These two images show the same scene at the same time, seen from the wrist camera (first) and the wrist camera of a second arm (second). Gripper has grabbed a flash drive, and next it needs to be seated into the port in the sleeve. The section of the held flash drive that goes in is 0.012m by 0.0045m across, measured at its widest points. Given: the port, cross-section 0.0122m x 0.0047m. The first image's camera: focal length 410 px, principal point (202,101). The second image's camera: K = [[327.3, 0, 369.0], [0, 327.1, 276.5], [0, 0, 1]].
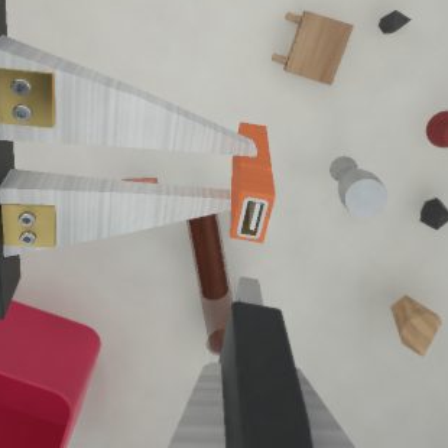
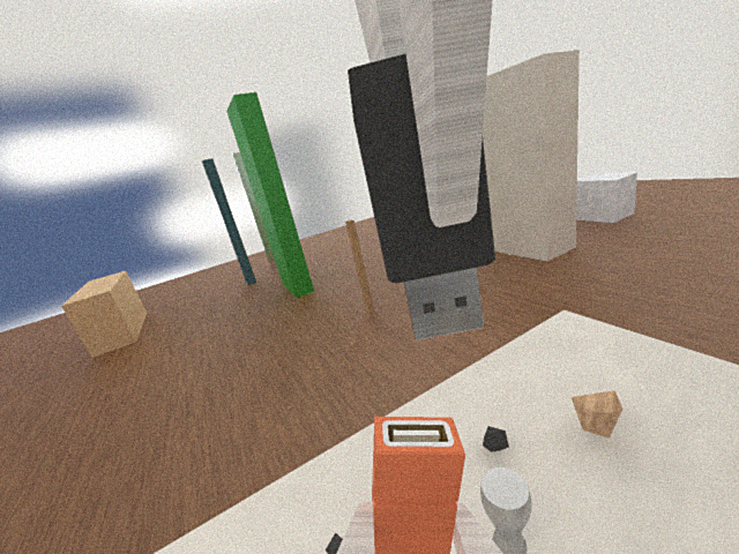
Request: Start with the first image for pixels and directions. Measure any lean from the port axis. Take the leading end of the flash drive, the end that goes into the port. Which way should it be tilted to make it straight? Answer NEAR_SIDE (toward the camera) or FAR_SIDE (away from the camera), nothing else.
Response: NEAR_SIDE

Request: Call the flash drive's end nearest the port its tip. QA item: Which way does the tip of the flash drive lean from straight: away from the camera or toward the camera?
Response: The tip leans 13° away from the camera.

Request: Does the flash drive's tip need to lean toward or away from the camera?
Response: It needs to lean toward the camera.

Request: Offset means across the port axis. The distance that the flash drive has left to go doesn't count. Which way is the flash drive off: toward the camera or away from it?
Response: Away from the camera, 2.7 mm.

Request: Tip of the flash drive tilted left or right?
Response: Left

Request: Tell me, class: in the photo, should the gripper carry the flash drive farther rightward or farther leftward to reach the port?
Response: It should carry it farther rightward.

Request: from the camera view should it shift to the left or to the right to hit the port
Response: to the right

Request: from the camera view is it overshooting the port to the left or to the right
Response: to the left

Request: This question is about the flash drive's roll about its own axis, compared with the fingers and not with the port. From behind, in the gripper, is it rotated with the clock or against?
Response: with

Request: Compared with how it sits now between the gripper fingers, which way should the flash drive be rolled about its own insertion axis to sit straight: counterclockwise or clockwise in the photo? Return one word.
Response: counterclockwise
